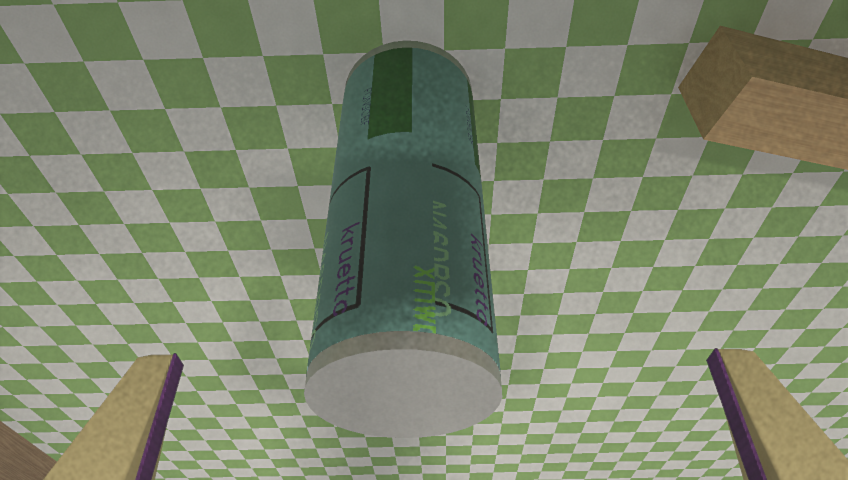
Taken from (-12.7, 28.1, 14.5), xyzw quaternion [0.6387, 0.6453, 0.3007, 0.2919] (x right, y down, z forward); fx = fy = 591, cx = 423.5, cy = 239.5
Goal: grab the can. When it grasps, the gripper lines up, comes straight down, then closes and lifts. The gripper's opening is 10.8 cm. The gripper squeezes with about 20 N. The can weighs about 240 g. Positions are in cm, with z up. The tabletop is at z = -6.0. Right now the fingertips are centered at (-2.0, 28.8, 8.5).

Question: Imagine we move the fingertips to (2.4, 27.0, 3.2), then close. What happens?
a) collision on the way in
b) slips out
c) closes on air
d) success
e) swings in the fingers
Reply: d

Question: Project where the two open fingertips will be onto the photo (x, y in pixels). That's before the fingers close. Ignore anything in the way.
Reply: (207, 280) and (547, 277)

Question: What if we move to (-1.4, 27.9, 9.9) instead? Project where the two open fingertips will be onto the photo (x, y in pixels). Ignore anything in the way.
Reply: (128, 437) and (679, 431)

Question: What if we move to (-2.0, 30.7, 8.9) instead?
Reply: (273, 379) and (815, 374)

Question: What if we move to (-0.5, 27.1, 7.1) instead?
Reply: (143, 337) and (598, 333)

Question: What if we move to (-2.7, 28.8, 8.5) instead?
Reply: (169, 340) and (723, 335)

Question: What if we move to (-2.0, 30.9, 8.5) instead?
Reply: (287, 359) and (814, 353)

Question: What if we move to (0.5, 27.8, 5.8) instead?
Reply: (198, 314) and (605, 310)
